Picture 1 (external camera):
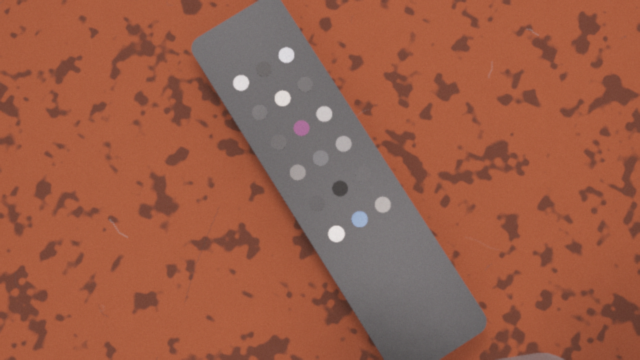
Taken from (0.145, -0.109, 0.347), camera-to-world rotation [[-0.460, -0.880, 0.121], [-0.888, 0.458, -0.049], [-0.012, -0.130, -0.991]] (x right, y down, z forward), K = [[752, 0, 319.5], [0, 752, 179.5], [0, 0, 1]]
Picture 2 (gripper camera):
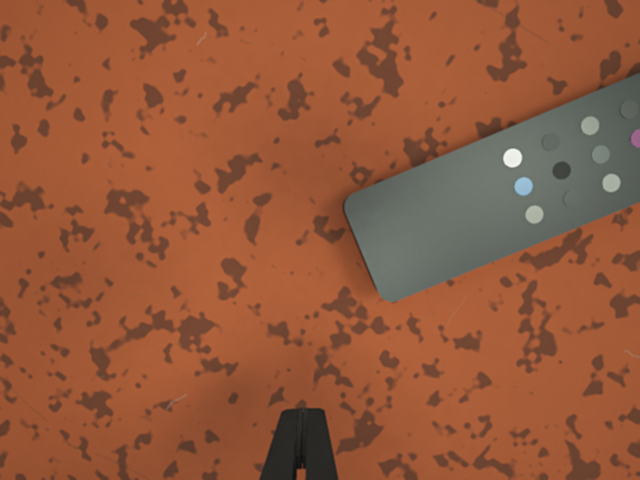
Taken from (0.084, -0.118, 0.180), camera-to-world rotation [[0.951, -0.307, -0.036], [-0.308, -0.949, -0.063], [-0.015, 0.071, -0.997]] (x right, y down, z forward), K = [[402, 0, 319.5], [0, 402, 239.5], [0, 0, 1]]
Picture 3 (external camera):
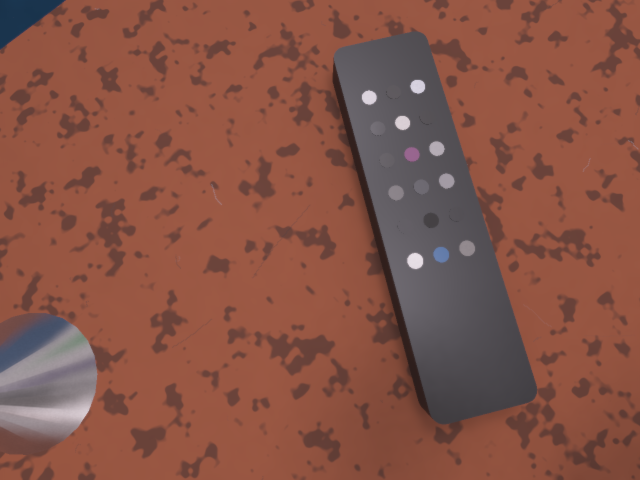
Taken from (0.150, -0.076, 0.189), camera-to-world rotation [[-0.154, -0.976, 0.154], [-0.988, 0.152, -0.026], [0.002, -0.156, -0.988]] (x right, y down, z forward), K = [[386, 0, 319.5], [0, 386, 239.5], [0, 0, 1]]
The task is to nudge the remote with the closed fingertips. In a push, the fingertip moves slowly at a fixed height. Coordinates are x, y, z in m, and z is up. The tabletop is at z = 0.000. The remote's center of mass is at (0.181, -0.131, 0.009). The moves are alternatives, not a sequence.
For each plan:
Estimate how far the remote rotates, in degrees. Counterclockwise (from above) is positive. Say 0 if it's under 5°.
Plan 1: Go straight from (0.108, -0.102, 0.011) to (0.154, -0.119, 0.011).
12
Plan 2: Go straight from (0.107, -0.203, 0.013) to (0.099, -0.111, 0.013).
-24
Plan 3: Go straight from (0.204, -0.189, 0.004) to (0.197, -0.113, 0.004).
25
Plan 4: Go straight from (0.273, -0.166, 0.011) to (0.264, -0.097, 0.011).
25
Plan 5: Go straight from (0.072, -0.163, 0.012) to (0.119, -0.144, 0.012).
0
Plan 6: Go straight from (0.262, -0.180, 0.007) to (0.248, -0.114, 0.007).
19
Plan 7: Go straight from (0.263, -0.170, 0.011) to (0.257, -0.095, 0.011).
27
